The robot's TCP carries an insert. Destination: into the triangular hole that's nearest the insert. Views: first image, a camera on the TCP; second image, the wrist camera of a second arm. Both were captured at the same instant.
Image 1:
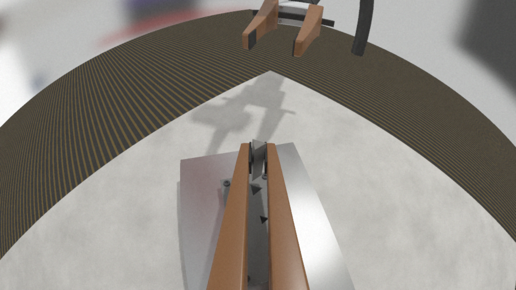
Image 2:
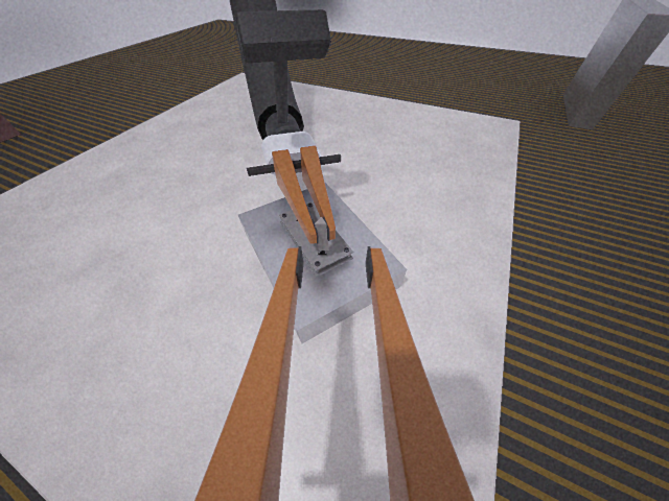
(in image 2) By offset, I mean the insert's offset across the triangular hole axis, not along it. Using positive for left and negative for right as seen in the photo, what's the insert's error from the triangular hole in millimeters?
-2 mm
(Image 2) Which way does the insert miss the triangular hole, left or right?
right
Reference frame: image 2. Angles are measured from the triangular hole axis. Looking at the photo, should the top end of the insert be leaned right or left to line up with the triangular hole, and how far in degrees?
Right, 2°
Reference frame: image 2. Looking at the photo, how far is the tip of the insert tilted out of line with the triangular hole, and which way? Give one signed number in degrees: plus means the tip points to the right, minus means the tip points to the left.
2°
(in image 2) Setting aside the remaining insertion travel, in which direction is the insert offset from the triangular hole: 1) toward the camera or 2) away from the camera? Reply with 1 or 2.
1
